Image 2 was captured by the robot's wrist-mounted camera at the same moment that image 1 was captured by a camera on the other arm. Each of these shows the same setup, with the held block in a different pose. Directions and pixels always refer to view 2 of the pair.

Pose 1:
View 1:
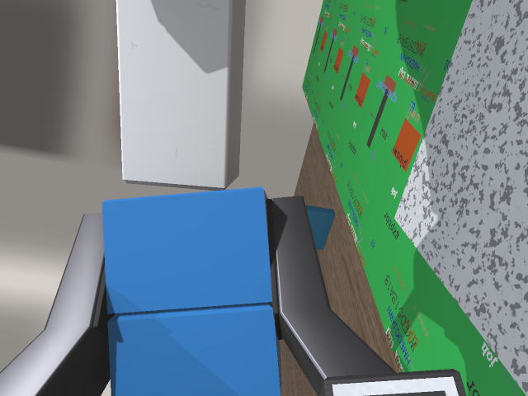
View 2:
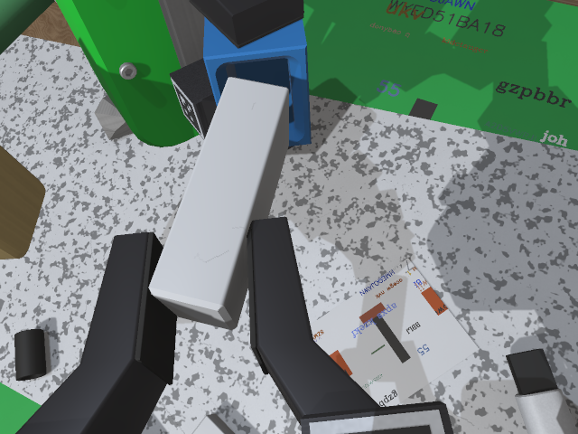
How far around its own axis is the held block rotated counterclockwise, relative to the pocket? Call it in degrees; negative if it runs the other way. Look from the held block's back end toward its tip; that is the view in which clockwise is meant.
-5
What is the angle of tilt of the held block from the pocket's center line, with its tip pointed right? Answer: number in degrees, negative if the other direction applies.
18
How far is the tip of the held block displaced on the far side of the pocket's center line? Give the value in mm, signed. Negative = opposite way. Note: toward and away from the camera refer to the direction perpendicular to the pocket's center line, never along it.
-1.8
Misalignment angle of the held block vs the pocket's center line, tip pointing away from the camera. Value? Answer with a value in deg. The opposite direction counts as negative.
-10
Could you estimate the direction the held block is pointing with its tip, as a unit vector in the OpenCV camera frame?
[0.23, -0.89, 0.39]

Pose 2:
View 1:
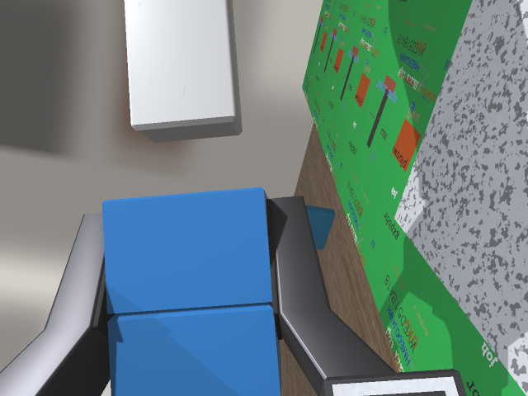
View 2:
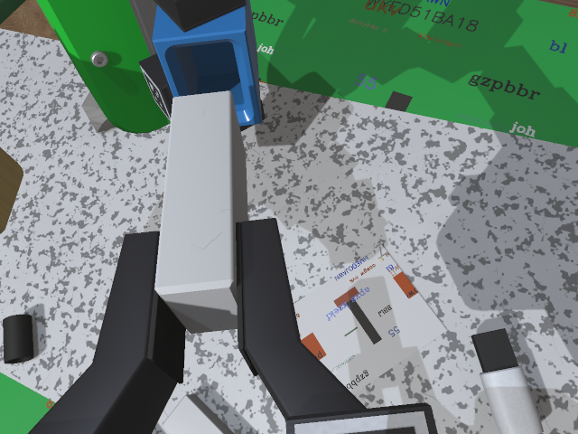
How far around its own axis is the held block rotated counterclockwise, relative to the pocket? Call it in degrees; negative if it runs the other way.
0
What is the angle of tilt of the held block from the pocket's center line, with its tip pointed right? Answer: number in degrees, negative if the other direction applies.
0
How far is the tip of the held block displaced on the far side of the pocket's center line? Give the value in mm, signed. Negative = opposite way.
0.0
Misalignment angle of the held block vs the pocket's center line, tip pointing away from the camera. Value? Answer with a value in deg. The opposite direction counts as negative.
0
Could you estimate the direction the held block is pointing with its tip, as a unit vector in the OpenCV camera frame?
[-0.08, -0.83, 0.55]
